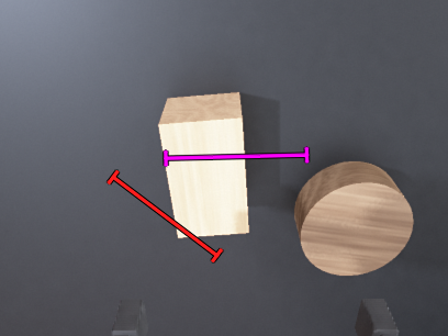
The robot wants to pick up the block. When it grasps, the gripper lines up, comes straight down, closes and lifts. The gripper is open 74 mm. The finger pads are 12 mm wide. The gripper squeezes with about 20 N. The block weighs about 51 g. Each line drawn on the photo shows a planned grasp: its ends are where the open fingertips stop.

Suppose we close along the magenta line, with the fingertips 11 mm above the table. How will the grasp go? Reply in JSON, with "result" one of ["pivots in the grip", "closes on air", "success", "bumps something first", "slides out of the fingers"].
{"result": "success"}
